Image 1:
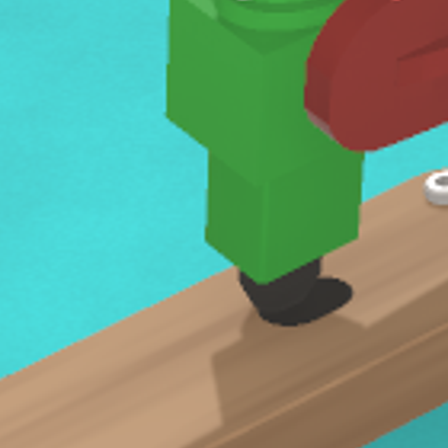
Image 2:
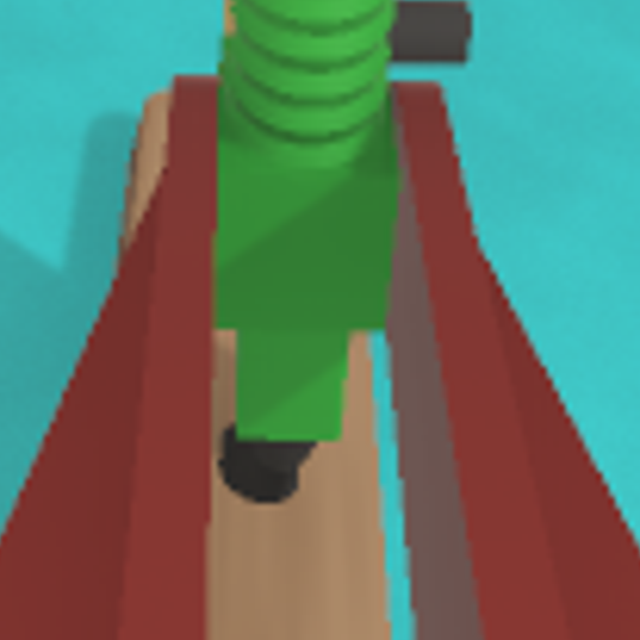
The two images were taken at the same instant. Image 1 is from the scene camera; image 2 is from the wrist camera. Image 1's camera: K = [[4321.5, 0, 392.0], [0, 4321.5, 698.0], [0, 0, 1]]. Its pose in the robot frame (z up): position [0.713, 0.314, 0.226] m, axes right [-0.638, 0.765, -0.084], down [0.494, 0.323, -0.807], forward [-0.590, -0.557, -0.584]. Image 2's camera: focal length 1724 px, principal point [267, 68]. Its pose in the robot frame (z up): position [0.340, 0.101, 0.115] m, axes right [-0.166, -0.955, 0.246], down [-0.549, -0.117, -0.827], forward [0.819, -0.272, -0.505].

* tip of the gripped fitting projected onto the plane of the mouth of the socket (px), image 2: [281, 451]

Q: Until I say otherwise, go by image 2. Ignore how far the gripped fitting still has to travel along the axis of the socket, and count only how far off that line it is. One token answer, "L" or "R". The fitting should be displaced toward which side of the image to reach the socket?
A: L

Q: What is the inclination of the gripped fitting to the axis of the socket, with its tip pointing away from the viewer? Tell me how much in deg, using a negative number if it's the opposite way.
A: 4

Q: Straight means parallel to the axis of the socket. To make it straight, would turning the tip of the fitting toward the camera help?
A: Yes
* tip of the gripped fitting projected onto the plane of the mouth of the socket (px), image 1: [279, 300]
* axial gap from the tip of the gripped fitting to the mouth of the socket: 0.6 mm
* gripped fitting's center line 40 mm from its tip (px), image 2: [306, 71]
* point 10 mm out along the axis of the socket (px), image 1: [295, 213]
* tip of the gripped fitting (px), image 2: [282, 447]
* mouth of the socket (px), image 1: [305, 301]
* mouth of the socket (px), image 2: [258, 461]
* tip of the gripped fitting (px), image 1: [278, 295]
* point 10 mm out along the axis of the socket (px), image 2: [287, 378]
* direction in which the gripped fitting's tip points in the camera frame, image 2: [-0.04, 0.84, 0.54]

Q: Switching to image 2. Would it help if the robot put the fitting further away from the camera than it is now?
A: No

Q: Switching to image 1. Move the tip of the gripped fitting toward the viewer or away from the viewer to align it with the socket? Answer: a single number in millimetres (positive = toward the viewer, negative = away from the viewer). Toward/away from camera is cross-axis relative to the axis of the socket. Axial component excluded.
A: 0.7
